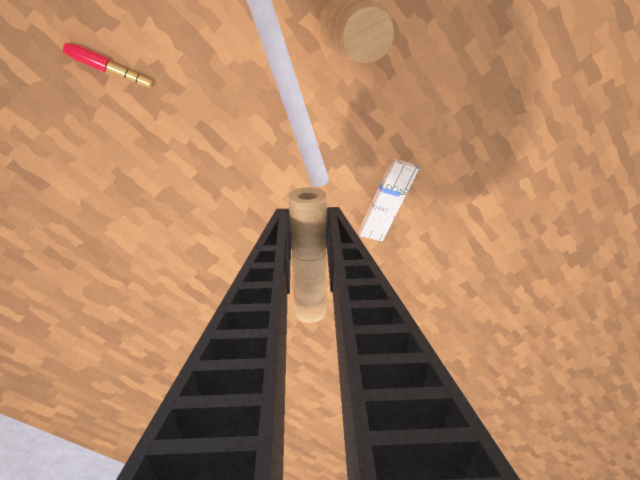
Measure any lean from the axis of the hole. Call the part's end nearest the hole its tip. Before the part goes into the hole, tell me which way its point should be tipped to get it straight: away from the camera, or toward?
Toward
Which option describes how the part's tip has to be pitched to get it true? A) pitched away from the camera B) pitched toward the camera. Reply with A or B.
B
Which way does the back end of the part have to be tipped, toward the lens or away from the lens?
Away from the lens
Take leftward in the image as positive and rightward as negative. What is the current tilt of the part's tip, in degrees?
-16.2°
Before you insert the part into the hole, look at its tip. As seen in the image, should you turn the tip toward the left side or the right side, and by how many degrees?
The left side, 16.2 degrees
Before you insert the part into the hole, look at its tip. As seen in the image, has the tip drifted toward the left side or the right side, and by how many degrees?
The right side, 16.2 degrees
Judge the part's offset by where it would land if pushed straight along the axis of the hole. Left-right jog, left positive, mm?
4.8 mm
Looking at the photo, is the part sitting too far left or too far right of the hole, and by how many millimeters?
Too far right, 4.8 mm
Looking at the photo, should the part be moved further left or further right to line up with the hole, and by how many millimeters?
Further left, 4.8 mm
